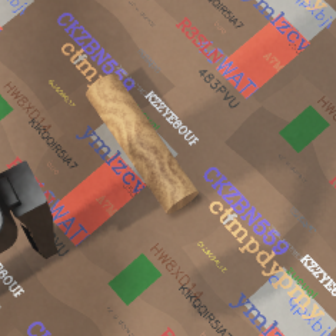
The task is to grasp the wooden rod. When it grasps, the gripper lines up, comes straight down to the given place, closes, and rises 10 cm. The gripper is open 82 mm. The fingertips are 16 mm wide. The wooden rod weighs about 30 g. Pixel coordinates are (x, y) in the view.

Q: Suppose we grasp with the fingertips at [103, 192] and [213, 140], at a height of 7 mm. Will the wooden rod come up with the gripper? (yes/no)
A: yes
